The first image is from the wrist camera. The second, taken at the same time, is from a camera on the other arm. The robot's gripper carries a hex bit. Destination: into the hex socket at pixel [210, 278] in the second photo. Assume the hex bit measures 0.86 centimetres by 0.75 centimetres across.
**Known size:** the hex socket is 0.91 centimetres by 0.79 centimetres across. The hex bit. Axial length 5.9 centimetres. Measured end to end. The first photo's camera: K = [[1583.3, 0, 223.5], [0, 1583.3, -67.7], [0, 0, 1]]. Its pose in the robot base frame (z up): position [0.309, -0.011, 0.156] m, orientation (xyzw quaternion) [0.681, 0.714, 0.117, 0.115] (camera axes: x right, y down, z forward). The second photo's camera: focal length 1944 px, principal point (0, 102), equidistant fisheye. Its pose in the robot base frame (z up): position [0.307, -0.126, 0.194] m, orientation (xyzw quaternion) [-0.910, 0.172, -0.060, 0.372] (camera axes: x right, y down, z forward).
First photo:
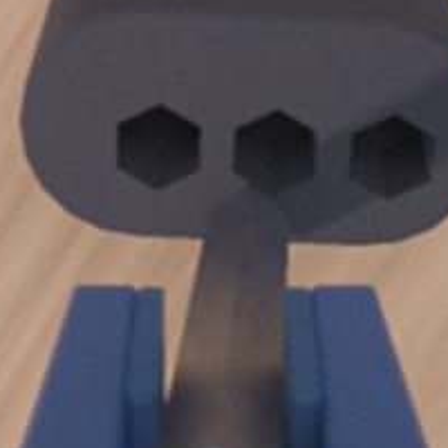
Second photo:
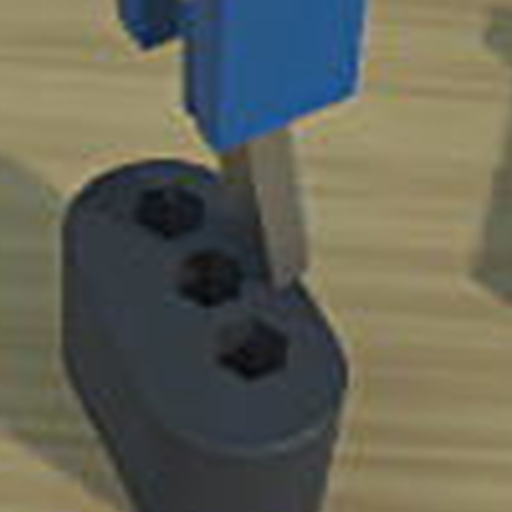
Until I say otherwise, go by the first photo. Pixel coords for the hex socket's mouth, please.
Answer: (275, 152)
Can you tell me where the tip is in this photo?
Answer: (249, 232)
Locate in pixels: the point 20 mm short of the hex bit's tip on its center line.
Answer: (240, 302)
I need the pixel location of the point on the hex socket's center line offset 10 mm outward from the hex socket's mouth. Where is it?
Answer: (278, 204)
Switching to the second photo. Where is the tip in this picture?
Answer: (276, 259)
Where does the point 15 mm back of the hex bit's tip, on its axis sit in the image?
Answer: (263, 186)
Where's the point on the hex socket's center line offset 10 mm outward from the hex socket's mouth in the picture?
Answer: (215, 220)
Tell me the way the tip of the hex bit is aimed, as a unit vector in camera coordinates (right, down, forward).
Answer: [0.21, 0.58, 0.79]
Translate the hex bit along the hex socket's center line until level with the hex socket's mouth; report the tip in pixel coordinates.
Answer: (274, 272)
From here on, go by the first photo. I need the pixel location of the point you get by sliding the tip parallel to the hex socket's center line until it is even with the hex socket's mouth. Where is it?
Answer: (248, 219)
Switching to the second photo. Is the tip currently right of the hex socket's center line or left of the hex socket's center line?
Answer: Right
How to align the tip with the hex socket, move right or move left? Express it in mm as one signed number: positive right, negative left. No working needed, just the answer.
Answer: -7.2
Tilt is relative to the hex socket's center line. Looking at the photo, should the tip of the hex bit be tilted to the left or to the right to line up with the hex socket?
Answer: To the left.
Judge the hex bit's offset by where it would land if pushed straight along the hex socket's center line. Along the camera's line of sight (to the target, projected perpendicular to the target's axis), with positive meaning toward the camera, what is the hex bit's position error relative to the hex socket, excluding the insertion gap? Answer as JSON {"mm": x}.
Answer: {"mm": -1.9}
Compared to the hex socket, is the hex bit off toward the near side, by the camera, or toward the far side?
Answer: Toward the far side, 1.9 mm.
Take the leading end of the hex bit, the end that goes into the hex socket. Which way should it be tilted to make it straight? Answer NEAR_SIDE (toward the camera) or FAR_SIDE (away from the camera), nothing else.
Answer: NEAR_SIDE
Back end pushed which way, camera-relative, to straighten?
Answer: Away from the camera.
